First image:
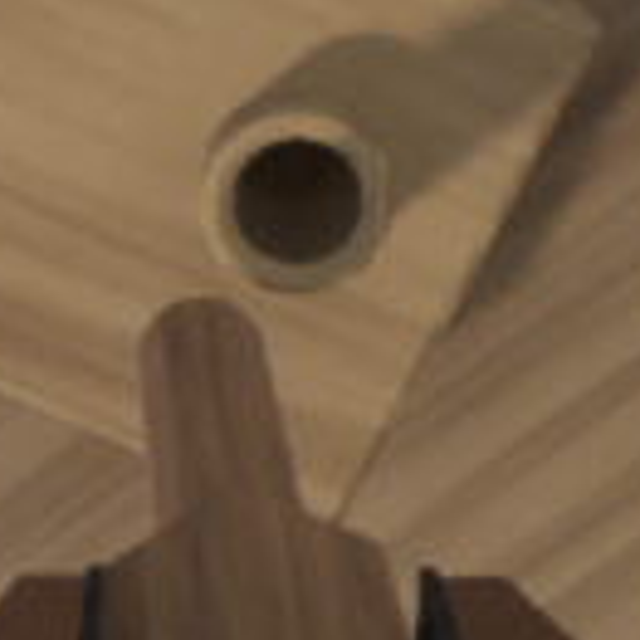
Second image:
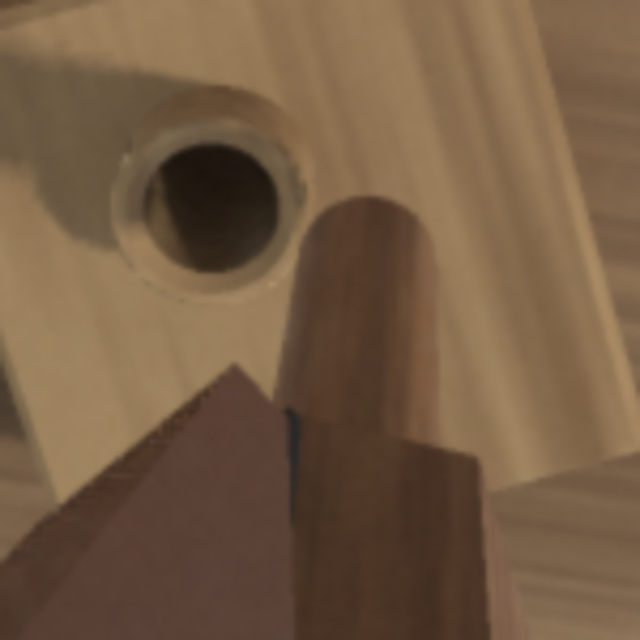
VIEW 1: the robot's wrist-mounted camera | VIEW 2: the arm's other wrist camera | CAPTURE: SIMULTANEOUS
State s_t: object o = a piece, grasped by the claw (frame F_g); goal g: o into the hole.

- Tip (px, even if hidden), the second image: [367, 257]
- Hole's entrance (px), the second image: [210, 214]
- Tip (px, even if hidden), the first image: [200, 353]
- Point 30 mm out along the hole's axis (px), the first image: [320, 317]

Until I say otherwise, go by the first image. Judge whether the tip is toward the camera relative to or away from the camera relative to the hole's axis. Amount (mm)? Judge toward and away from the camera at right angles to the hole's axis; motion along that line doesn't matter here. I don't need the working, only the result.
Away, 9 mm

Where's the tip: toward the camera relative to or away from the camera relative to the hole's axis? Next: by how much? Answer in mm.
Away, 9 mm
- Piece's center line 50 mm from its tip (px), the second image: [342, 589]
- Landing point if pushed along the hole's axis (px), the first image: [199, 315]
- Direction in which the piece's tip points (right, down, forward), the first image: [-0.04, -0.34, 0.94]
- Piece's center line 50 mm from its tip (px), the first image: [245, 631]

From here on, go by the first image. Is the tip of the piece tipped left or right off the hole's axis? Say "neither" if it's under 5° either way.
neither

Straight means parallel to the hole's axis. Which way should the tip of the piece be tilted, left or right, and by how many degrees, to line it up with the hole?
Right, 2 degrees
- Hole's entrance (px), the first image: [298, 205]
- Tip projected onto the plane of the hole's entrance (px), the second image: [368, 212]

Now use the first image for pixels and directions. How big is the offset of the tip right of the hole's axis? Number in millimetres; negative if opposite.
-10

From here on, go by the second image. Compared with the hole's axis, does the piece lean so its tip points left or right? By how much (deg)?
Right, 1°

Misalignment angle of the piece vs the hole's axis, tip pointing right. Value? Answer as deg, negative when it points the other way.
1
